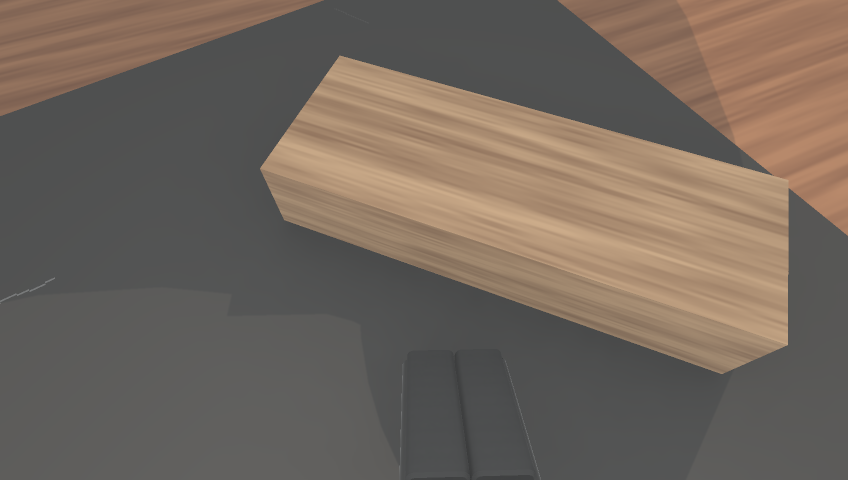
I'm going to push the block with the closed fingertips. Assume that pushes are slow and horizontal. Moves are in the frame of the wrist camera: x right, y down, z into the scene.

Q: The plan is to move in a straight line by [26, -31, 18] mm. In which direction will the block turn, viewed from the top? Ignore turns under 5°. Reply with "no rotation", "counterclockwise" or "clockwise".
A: counterclockwise
